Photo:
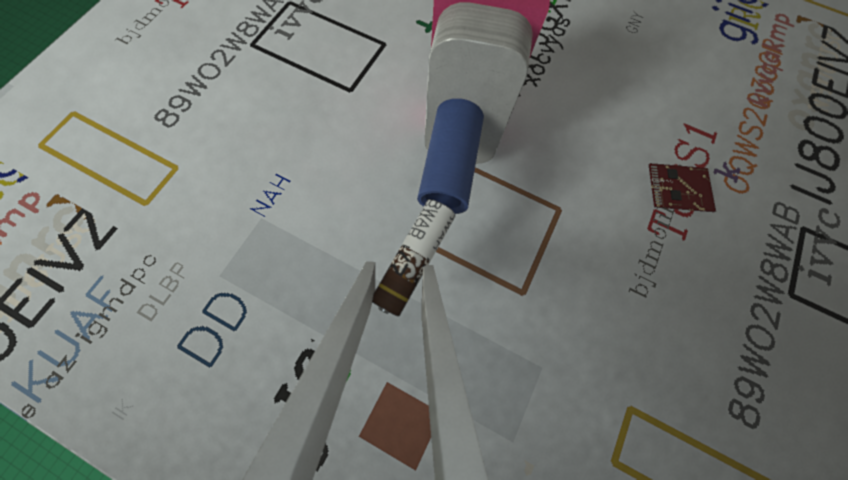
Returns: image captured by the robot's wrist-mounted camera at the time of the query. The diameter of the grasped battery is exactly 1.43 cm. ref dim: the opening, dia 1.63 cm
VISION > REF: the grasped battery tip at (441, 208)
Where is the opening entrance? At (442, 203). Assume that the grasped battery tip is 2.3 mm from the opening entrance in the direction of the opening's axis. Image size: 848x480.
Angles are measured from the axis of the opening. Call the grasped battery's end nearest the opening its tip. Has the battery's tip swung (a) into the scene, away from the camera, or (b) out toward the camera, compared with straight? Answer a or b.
b
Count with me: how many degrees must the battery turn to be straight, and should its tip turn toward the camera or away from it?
7.5 degrees, away from the camera.
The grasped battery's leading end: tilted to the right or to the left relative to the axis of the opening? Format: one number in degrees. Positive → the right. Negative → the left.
17.9
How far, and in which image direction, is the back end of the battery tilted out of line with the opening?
17.9° to the left
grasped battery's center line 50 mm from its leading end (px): (384, 308)
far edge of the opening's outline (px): (441, 210)
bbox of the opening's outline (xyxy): [424, 194, 460, 211]
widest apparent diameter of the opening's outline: 37 px
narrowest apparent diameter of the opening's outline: 15 px
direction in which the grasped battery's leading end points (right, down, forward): [0.49, -0.86, 0.16]
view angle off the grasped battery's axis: 74.9°
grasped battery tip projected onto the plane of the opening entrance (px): (442, 203)
